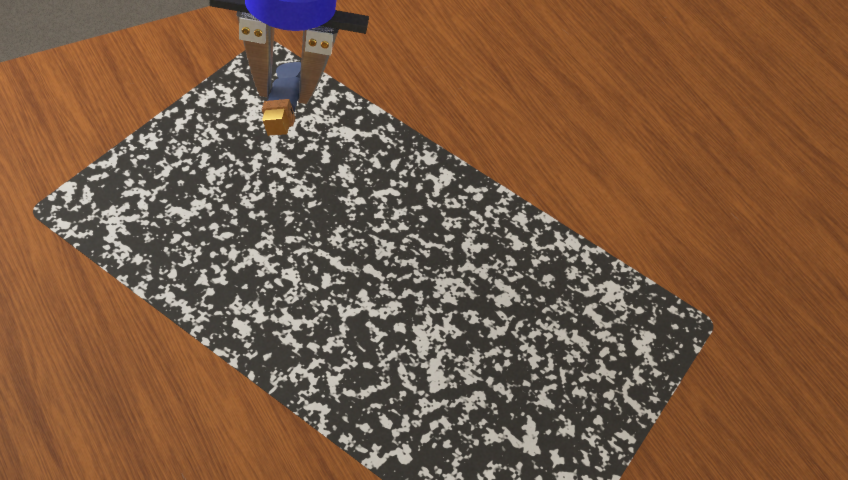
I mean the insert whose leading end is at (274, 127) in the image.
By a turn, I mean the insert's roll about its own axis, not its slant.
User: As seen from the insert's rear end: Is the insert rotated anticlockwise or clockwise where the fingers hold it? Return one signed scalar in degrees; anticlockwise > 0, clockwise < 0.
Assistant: -18
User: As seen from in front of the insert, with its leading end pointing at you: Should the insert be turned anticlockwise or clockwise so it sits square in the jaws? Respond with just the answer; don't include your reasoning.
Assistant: clockwise
